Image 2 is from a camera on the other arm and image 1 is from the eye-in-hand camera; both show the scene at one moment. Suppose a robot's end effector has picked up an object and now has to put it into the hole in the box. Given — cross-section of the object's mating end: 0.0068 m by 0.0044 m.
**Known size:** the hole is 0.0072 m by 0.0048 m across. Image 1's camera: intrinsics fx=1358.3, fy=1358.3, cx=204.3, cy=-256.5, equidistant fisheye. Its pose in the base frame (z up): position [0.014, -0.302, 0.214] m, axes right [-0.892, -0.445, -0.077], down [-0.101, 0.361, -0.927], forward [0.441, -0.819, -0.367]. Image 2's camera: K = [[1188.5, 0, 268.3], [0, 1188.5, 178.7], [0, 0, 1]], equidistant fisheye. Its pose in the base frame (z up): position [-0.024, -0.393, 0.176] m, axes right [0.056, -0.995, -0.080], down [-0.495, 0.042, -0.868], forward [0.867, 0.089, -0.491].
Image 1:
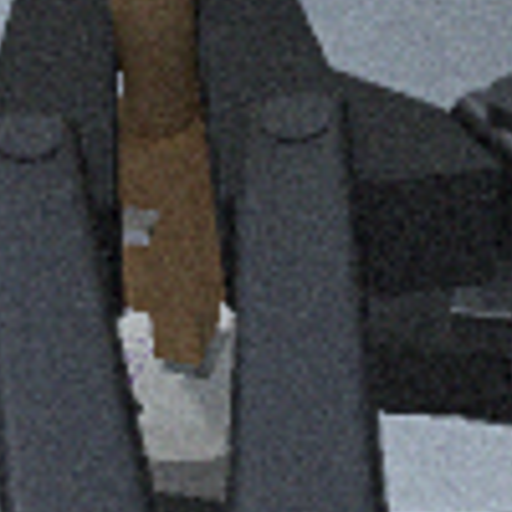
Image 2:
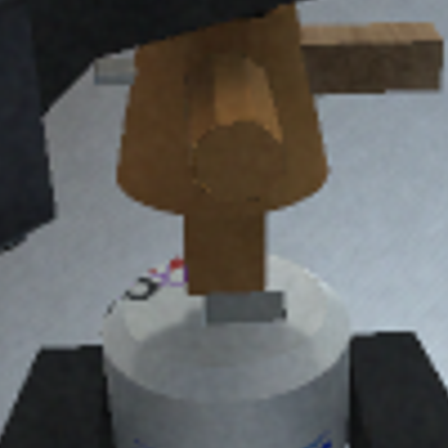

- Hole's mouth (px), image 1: (197, 350)
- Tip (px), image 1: (188, 340)
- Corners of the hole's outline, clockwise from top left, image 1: (187, 322), (232, 331), (207, 380), (160, 369)
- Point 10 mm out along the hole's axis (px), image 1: (190, 274)
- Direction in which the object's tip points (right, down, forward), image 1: [0.08, 0.96, 0.28]
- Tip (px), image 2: (224, 280)
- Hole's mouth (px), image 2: (244, 307)
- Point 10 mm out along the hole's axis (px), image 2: (241, 210)
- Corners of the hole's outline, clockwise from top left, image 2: (204, 293), (283, 290), (287, 320), (204, 324)
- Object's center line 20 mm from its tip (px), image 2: (220, 69)
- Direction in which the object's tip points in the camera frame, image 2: [0.00, 0.89, 0.46]
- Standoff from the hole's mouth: 3 mm
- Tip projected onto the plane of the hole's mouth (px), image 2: (225, 307)
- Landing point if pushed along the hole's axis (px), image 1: (190, 361)
